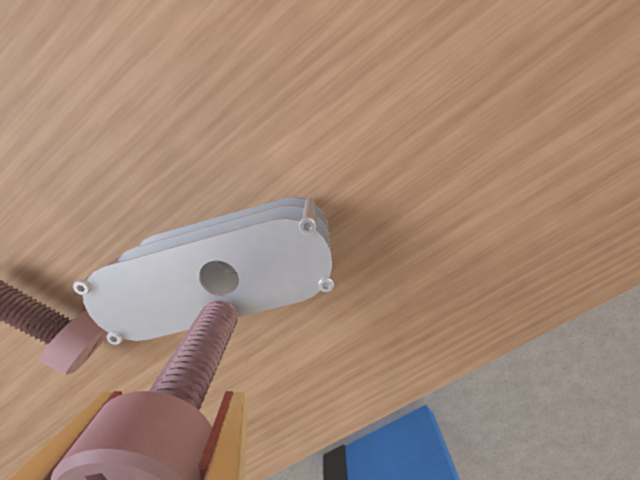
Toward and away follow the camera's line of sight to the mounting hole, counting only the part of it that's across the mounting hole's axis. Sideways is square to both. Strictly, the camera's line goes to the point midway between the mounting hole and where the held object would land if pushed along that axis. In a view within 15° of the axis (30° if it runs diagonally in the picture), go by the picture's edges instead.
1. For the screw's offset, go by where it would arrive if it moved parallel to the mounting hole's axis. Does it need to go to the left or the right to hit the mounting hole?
left

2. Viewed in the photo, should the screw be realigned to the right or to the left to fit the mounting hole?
Left

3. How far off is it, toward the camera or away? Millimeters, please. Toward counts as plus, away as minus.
-15 mm

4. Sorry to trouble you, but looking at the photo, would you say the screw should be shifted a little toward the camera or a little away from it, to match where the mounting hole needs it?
toward
